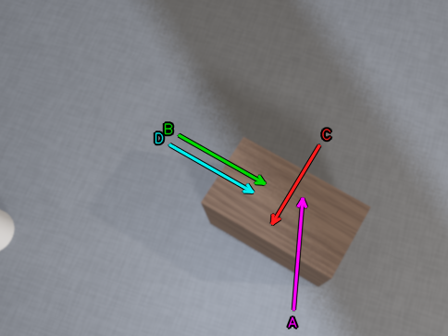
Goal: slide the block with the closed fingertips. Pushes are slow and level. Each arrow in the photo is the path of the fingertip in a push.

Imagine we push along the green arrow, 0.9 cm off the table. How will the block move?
It slides, and turns clockwise by about 20° (seen from above).
